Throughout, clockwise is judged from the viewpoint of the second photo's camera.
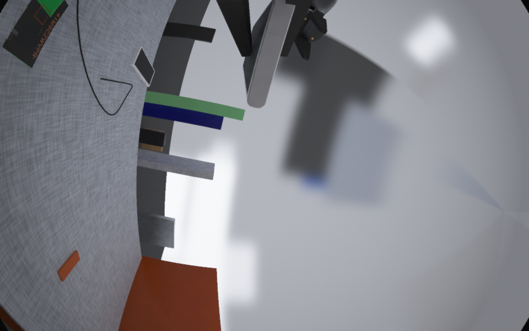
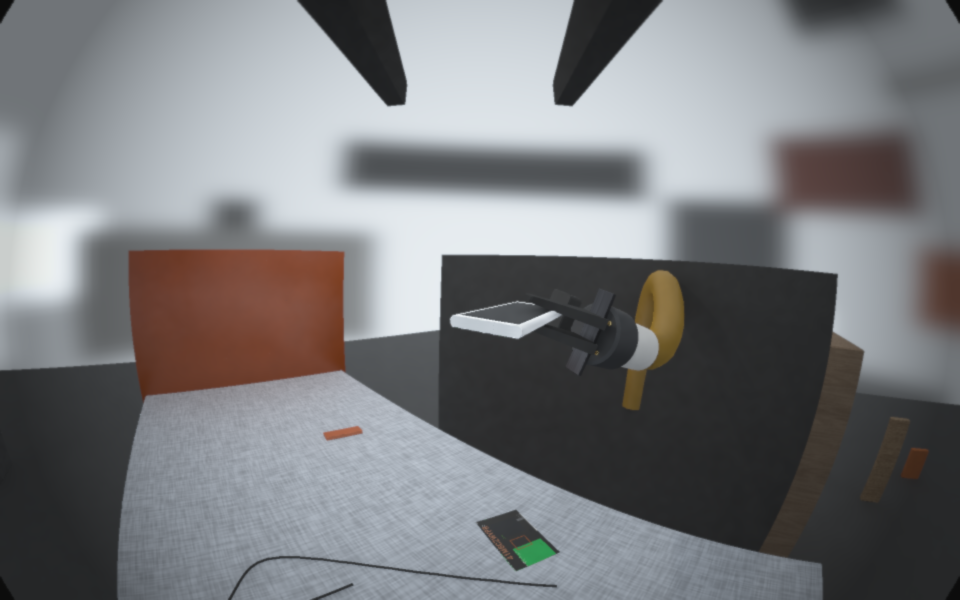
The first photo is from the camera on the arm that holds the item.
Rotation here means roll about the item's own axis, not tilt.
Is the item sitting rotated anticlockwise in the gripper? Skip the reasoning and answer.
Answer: Yes
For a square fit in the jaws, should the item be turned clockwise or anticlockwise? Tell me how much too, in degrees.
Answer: Clockwise, 15.0 degrees
